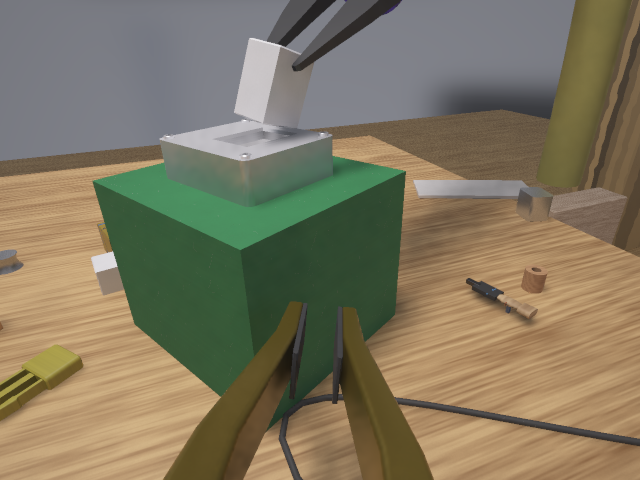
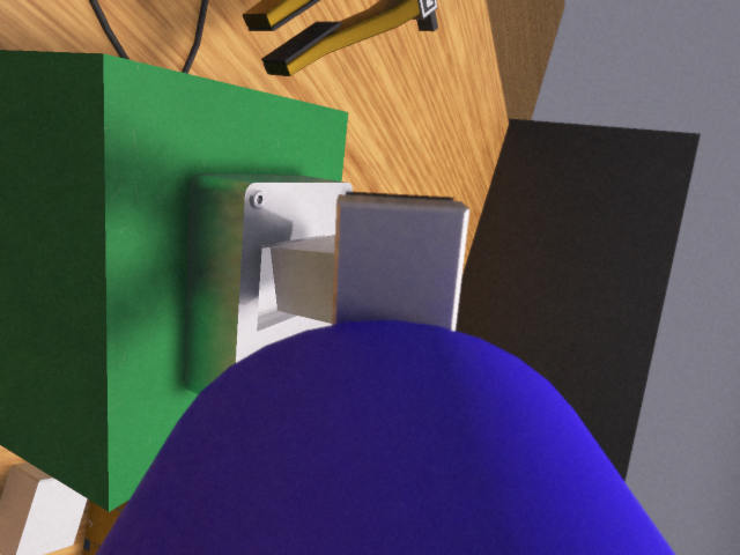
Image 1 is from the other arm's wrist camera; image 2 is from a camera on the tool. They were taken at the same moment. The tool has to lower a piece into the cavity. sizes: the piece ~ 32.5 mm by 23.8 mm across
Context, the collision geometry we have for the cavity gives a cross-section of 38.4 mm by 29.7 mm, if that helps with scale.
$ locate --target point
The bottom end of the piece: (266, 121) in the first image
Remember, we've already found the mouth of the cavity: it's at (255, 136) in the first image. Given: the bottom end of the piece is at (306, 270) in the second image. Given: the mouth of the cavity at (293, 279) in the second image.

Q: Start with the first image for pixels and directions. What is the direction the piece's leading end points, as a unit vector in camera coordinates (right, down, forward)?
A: [-0.28, 0.90, 0.34]
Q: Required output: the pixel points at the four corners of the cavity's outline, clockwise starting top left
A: (216, 138), (262, 128), (293, 133), (247, 145)
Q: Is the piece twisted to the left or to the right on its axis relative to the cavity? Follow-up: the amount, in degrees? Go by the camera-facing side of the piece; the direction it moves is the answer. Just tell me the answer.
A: right, 5°
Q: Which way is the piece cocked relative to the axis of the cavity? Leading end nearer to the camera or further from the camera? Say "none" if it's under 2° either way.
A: nearer
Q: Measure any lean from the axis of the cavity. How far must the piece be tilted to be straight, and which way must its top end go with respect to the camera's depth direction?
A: 4 degrees, top end toward the camera
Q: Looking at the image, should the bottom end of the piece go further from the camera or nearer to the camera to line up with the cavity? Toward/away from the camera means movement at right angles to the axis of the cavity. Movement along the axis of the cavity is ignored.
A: further
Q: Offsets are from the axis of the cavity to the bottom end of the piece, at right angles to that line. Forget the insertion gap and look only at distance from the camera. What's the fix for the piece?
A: Move it away from the camera.
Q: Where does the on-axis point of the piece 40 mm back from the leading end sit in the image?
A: (282, 53)
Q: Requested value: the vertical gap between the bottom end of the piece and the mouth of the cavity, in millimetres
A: 9.0 mm
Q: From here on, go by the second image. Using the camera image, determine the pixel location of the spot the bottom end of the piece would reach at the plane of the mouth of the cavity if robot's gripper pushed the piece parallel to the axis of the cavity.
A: (288, 265)
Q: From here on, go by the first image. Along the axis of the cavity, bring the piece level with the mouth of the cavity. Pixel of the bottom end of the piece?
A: (267, 136)
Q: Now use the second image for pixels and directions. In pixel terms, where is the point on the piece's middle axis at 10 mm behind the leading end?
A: (323, 272)
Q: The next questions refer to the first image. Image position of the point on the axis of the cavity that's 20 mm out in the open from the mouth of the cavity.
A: (252, 103)
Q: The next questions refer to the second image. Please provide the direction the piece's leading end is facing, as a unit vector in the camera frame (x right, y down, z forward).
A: [-0.72, -0.10, 0.68]
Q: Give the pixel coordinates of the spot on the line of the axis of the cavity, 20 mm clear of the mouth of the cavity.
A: (335, 290)
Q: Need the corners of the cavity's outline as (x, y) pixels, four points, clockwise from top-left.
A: (265, 249), (322, 239), (316, 304), (260, 326)
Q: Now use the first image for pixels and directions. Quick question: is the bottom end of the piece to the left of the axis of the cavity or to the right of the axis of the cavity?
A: right
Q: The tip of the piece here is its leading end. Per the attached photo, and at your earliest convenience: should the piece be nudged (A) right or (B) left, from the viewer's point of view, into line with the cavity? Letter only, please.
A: B
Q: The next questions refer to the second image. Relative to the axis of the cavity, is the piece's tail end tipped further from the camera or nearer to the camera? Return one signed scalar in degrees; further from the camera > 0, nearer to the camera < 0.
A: -18
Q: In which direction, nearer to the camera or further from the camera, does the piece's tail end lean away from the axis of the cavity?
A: nearer
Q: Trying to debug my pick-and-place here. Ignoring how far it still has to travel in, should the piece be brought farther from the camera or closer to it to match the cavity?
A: Farther
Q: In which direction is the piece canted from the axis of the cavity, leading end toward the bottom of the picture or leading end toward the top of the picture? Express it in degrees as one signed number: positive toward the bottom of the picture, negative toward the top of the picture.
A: +4
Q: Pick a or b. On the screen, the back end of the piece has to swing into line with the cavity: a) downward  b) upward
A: a
